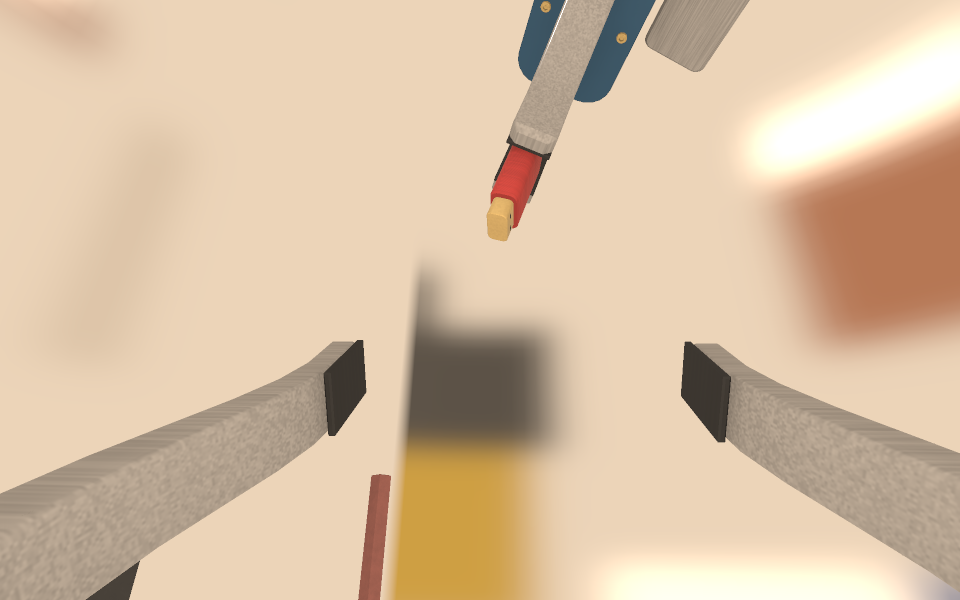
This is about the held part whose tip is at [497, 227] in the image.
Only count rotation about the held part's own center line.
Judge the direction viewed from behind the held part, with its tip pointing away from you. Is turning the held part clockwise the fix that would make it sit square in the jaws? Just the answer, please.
no

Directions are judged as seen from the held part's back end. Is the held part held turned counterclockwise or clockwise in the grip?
clockwise

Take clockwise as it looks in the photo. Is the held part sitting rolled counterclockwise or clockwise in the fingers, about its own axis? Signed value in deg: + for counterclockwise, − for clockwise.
15
